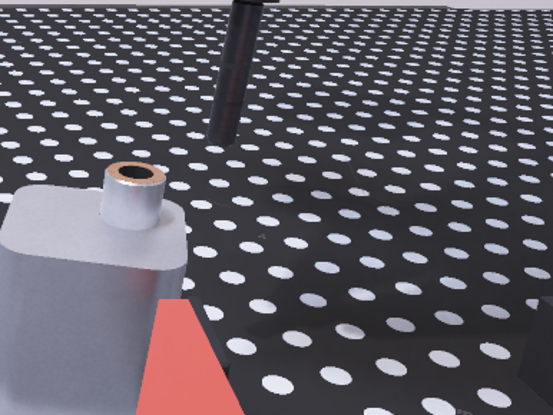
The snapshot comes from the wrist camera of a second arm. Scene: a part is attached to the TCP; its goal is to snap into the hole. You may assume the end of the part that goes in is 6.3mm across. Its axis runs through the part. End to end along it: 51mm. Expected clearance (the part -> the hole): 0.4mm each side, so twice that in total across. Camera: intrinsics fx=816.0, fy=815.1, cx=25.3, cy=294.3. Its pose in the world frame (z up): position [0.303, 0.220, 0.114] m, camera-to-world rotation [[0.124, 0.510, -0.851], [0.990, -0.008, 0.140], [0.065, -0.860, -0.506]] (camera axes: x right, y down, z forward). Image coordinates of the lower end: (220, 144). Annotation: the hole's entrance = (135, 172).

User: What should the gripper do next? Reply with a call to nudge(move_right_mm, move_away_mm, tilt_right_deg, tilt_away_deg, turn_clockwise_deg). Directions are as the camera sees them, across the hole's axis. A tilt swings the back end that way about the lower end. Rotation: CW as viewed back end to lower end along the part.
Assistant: nudge(-16.0, -19.9, 0, -3, 0)

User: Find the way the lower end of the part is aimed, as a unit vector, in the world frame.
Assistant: [0.05, -0.03, -1.00]

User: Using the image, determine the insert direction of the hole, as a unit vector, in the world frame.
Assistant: [0.00, 0.00, -1.00]

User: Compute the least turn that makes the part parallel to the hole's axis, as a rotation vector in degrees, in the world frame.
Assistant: [1, 3, 0]

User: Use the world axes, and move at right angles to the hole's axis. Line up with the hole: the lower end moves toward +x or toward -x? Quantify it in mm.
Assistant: +x, 13 mm
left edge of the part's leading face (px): (209, 142)
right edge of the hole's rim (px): (153, 175)
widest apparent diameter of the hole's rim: 36 px
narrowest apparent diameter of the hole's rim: 13 px
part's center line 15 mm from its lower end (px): (234, 74)
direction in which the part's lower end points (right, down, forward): [-0.08, 0.88, 0.46]
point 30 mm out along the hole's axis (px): (158, 16)
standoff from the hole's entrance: 1 mm
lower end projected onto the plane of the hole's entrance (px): (218, 150)
